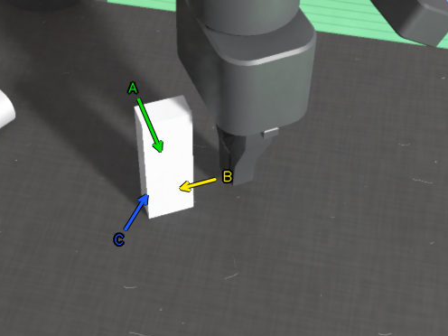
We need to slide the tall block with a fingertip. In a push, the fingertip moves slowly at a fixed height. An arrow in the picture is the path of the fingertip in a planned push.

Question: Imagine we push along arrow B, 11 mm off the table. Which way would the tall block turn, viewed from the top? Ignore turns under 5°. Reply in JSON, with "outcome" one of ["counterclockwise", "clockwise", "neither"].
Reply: {"outcome": "neither"}
